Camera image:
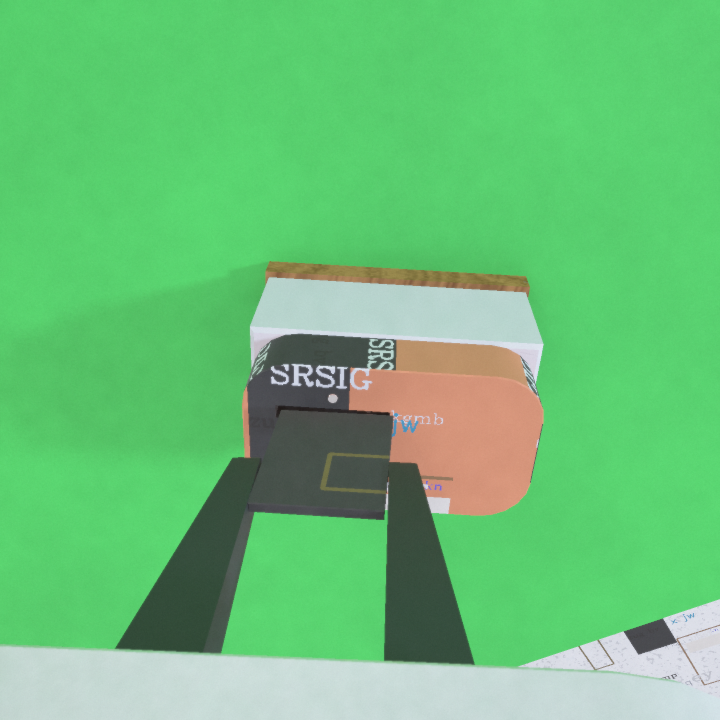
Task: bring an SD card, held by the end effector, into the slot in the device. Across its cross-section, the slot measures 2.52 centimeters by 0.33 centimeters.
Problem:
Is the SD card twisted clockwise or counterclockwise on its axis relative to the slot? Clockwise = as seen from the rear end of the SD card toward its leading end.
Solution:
counterclockwise
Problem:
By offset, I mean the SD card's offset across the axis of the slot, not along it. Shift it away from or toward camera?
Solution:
Away
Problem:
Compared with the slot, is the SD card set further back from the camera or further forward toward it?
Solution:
Further forward
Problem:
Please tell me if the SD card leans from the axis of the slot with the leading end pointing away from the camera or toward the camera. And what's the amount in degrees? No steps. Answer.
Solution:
3° away
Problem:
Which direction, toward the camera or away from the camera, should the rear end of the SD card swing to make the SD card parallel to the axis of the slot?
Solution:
away
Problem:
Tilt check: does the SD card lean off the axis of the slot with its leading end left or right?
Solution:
right
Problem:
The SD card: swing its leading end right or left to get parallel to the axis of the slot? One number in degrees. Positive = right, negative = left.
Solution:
-3
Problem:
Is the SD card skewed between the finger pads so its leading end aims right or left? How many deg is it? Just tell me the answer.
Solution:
2° right
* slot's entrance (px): (332, 414)
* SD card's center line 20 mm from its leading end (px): (324, 471)
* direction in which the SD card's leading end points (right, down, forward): [0.09, -0.45, 0.89]
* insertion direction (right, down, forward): [0.05, -0.51, 0.86]
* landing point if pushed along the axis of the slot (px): (338, 406)
